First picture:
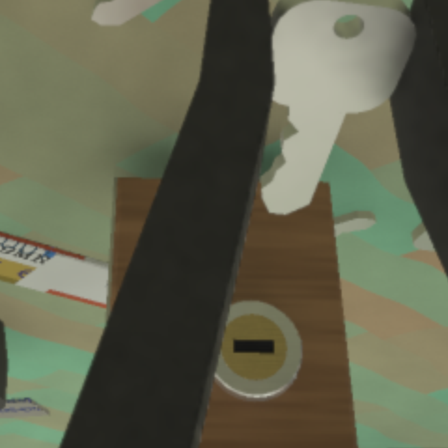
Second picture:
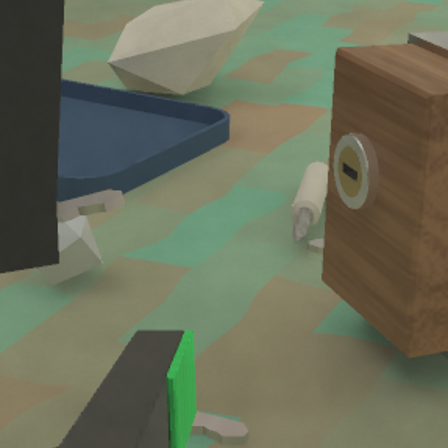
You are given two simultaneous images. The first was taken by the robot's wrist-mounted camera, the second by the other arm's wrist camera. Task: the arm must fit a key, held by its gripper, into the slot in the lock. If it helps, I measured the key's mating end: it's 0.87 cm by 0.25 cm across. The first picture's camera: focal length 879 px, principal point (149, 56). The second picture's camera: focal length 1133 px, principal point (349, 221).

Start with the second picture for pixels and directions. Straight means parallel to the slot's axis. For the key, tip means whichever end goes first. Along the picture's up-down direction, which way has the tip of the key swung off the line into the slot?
Upward

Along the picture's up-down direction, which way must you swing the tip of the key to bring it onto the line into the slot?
Downward

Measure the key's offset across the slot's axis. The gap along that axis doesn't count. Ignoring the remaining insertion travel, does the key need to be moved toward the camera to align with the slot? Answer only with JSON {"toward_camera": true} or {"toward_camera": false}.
{"toward_camera": false}

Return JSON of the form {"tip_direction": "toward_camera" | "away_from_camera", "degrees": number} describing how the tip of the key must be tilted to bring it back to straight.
{"tip_direction": "away_from_camera", "degrees": 13}

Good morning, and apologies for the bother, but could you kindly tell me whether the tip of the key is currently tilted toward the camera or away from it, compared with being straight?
Toward
